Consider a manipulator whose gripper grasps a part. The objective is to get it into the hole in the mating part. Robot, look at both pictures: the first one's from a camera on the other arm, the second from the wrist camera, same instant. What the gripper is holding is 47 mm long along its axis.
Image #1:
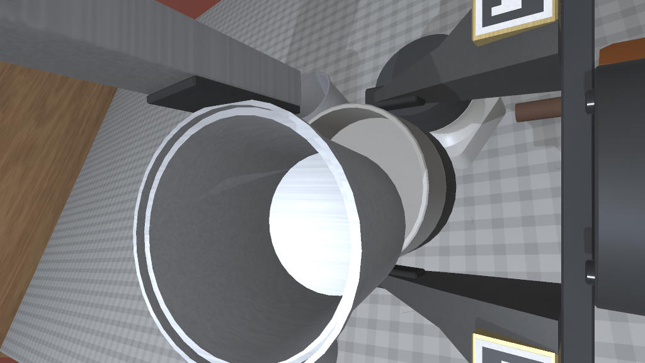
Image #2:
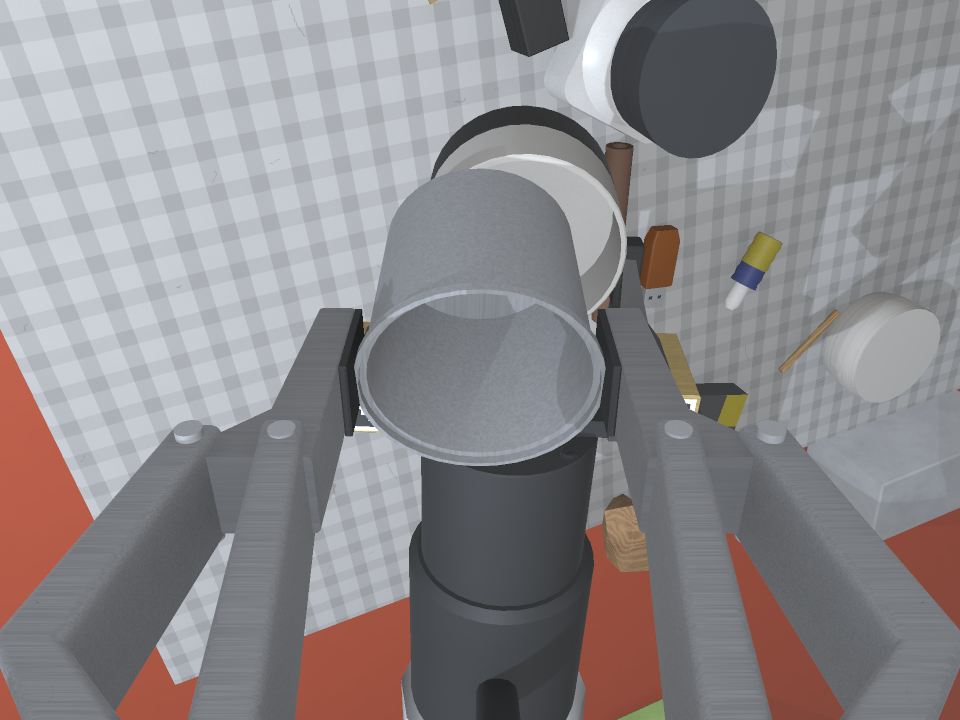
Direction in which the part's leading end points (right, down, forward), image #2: [0.00, -0.70, 0.72]
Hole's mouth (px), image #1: (344, 187)
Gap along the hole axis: 0.0039 m
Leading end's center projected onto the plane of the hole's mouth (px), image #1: (337, 221)
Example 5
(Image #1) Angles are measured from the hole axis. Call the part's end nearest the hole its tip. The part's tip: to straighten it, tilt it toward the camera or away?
Toward, by 8.0°.
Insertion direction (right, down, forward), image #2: [0.02, -0.59, 0.81]
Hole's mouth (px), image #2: (523, 253)
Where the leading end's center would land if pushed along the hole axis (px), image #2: (480, 242)
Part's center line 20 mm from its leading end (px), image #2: (479, 301)
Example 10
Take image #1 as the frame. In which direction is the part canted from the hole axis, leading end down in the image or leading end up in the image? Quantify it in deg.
Down, 0.7°
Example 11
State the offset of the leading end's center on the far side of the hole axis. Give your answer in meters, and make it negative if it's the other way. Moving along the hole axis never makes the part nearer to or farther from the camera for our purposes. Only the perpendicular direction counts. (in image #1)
0.0037
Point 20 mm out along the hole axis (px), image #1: (307, 187)
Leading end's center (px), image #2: (479, 249)
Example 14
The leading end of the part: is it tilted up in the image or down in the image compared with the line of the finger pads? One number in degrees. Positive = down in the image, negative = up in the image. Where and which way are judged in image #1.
0.0
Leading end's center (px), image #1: (330, 222)
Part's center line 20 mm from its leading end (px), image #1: (299, 227)
